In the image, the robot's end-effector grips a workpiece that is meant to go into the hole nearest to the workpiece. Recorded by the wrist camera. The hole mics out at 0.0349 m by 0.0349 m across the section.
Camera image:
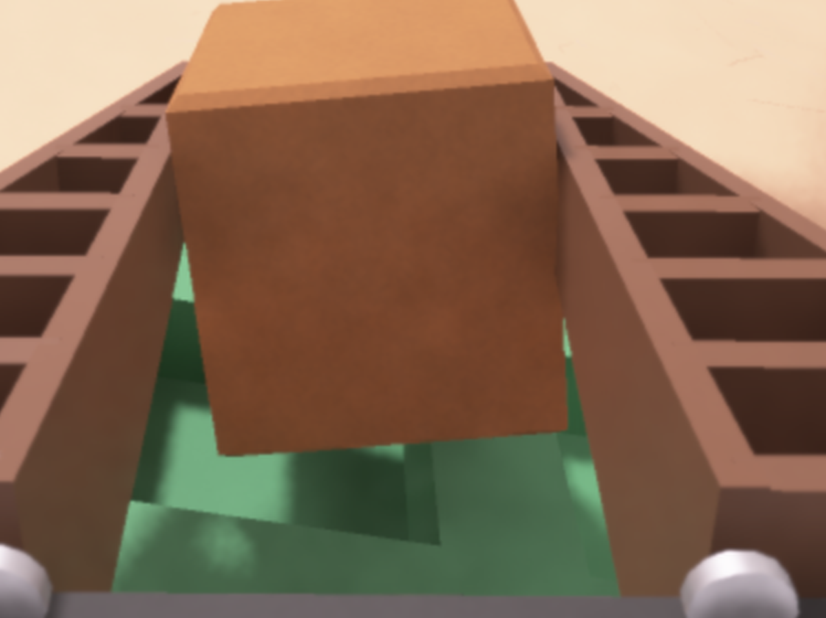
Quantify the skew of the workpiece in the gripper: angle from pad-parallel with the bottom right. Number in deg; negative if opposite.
5
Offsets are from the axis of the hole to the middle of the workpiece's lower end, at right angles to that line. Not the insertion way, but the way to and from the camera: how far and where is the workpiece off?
2.2 mm too far from the camera
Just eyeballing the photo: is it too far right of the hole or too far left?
It's too far right.
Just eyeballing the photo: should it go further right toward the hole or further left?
It should go further left.
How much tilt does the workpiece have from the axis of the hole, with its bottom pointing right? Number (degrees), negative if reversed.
17
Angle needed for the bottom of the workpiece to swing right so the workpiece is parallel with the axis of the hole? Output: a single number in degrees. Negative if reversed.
-17
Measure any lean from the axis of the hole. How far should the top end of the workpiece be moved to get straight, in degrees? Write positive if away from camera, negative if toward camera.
-3°
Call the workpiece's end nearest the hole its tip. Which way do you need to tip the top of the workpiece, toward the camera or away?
toward
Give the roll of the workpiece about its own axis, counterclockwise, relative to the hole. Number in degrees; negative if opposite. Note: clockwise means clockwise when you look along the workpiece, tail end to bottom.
-1
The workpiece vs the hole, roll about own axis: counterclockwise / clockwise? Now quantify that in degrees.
Clockwise, 1°
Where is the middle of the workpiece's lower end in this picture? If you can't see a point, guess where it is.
(389, 358)
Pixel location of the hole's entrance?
(279, 406)
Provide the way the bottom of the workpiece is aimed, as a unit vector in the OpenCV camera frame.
[0.09, 0.94, 0.32]
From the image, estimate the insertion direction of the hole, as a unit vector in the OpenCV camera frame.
[-0.19, 0.90, 0.40]
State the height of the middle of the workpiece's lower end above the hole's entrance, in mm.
8.3 mm
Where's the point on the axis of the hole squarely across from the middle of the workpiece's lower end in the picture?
(291, 347)
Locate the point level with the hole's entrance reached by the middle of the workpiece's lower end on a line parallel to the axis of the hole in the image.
(374, 416)
